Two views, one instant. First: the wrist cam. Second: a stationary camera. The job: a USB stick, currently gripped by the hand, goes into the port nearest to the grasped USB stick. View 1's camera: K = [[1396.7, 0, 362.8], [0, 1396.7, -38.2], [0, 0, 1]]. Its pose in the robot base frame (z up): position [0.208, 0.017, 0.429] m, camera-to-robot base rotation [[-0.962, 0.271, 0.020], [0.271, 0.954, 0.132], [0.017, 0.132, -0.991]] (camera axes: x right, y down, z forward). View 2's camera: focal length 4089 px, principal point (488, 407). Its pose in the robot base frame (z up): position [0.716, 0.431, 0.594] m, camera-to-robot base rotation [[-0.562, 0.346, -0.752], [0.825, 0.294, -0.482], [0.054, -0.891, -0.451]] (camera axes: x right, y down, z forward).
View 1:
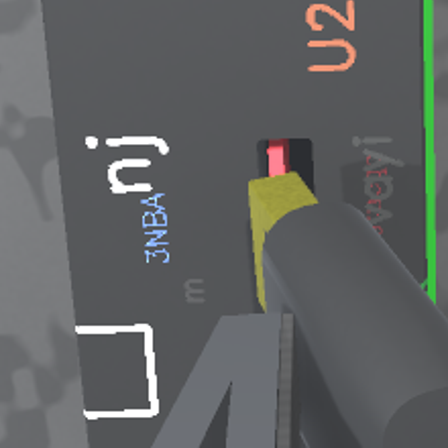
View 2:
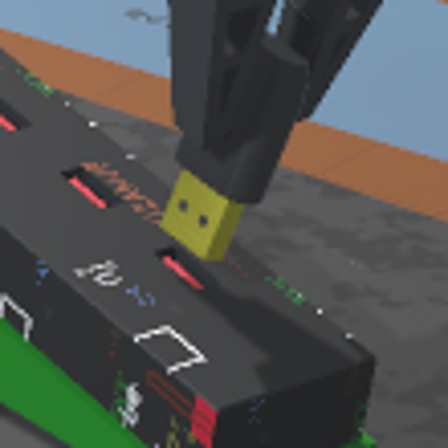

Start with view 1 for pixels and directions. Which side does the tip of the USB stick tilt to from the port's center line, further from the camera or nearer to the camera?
further

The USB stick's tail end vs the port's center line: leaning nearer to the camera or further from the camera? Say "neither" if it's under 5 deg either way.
neither

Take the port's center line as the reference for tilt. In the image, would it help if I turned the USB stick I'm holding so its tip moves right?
Yes

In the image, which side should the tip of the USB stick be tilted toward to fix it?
Right

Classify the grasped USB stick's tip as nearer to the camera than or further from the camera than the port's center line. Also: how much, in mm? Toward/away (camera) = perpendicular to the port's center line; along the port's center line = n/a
further, 0.8 mm

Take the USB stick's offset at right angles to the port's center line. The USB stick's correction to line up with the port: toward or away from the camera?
Toward

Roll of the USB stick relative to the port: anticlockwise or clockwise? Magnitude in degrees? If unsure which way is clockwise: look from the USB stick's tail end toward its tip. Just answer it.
anticlockwise, 1.5 deg

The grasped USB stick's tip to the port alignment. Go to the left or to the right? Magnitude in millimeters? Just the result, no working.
right, 0.7 mm

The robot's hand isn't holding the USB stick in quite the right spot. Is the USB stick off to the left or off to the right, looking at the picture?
It's off to the left.
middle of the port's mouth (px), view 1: (287, 200)
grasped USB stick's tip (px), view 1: (276, 236)
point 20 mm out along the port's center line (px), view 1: (279, 321)
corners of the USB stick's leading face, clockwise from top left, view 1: (246, 180), (296, 169), (305, 290), (257, 301)
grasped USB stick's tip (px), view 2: (190, 244)
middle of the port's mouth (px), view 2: (187, 267)
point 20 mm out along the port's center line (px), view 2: (203, 166)
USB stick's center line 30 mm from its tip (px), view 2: (256, 83)
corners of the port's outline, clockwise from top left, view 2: (152, 251), (176, 244), (221, 282), (198, 290)
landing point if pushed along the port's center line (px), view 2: (185, 270)
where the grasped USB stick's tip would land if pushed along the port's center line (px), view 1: (278, 207)

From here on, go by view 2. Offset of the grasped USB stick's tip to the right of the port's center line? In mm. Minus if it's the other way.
-0.1
